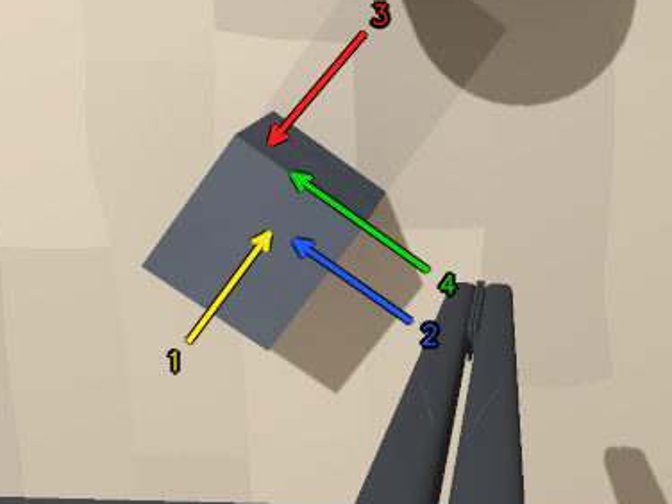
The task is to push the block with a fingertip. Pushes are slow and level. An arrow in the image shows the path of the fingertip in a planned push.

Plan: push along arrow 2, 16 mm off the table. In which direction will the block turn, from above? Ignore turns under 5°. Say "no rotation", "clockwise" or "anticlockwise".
no rotation
